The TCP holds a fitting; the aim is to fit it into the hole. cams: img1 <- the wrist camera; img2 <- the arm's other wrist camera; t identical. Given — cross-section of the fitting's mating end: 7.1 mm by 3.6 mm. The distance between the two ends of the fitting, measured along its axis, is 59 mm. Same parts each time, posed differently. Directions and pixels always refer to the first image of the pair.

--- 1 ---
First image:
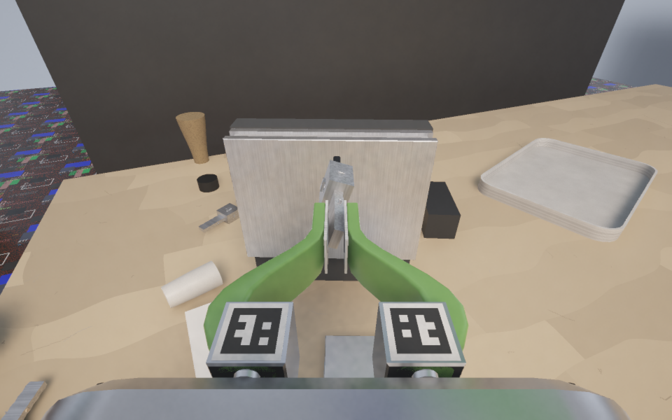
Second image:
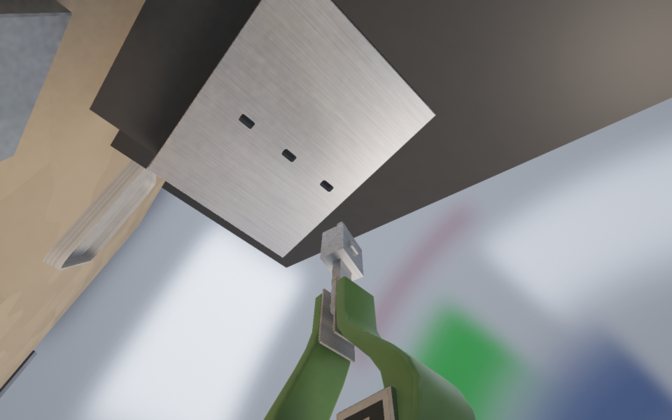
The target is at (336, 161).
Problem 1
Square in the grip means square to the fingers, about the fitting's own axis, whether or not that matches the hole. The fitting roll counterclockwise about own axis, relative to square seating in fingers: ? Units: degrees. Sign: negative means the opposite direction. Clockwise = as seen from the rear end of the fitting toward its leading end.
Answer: -17
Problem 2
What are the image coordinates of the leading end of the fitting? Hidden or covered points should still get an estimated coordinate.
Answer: (335, 166)
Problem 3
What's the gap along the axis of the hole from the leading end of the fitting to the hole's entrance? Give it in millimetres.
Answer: 29.7 mm

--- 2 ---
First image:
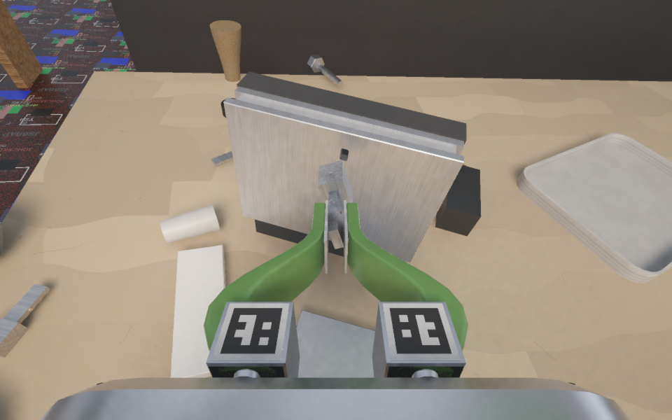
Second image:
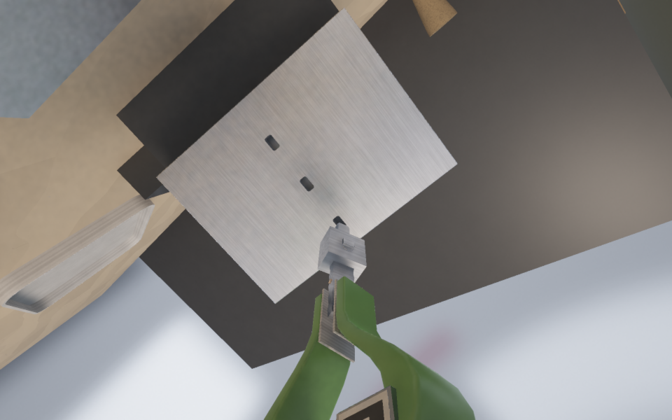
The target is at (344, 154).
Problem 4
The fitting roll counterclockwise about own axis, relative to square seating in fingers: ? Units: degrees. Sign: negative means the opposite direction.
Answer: 17
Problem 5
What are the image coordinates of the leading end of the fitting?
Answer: (336, 166)
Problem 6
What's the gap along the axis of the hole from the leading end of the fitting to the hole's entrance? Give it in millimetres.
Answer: 10.7 mm
